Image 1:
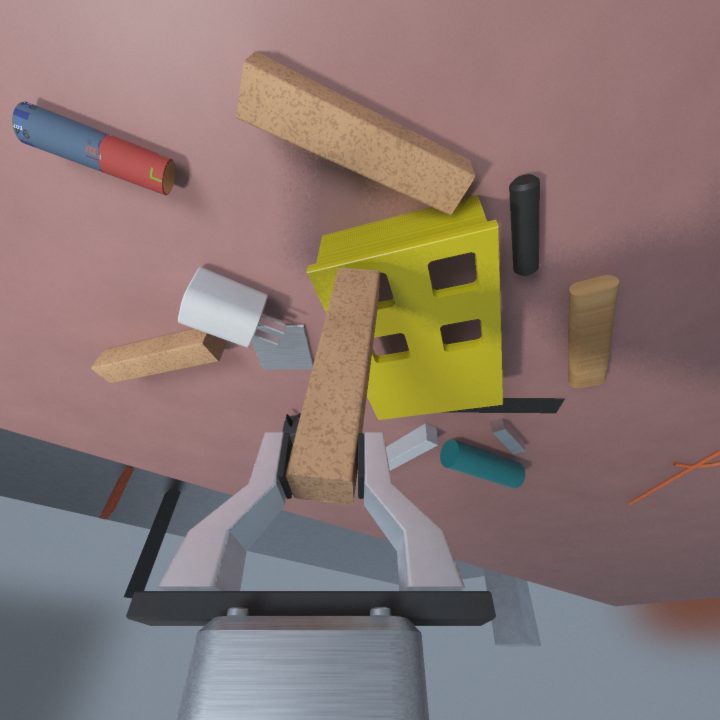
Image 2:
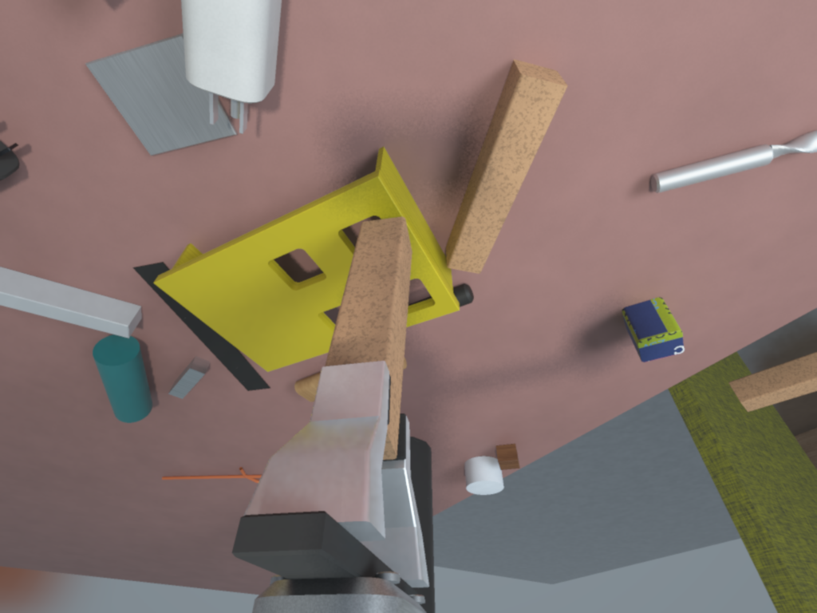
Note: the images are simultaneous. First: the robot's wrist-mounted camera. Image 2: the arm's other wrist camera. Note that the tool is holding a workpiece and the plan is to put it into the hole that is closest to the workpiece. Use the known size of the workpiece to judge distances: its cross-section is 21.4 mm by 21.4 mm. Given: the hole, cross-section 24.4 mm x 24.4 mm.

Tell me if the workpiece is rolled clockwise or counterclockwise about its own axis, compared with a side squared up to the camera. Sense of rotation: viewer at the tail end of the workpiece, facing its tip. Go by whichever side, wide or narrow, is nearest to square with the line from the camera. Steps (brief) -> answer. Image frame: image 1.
Across its tip, its midline runs from [338, 284] to [379, 287]
Square to the camera, that would run from [338, 282] to [378, 290]
So it's rolled about 9° counterclockwise
Answer: counterclockwise
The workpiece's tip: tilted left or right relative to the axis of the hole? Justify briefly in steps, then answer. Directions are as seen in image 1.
Tip at [358, 286]
50 mm back along its center line: [345, 358]
If it were straight, that would be at [353, 357]
The difference has a component of 7.6 px left
At about 2.31 px/mm, that's 7.6 / 2.31 = 3.3 mm
Its tail end leans asin(3.3 / 50) = 4° that way, so its tip points right
Answer: right
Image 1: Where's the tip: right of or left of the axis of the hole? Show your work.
Tip at [358, 286], hole at [369, 294]
Gap along the axis ≈ 8.2 mm
Pushed straight in, it lands at [359, 276]
Its miss has a component of 11.4 px left
Scale that way ≈ 1.83 px/mm
Offset = 11.4 / 1.83 = 6.2 mm
Answer: left
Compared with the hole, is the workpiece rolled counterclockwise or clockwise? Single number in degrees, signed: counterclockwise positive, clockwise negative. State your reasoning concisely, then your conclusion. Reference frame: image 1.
Across its tip, its midline runs from [338, 284] to [379, 287]
Matched to the hole, that would run from [339, 289] to [378, 282]
So it's rolled about 17° clockwise
Answer: -17
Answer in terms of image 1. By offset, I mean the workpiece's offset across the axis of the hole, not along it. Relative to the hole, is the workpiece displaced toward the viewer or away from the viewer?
Toward the viewer
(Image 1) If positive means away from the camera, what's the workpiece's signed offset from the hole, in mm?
-11.2 mm
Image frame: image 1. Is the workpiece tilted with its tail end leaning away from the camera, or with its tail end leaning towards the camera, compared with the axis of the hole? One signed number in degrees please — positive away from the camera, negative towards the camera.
1
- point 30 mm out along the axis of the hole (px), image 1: [368, 331]
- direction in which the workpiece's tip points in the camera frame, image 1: [0.11, -0.76, 0.64]
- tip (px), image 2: [387, 238]
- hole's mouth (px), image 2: [368, 240]
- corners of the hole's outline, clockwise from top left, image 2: [335, 231], [377, 213], [400, 249], [361, 265]
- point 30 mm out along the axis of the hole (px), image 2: [363, 280]
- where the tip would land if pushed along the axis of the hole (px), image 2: [388, 228]
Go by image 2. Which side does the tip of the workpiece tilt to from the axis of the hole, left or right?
right
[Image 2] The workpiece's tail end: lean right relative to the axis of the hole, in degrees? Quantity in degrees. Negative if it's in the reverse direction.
-2
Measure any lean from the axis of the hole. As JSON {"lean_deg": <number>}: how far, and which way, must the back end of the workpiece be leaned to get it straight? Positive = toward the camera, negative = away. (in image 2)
{"lean_deg": -3}
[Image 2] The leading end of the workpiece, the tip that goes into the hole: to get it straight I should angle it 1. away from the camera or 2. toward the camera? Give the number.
2
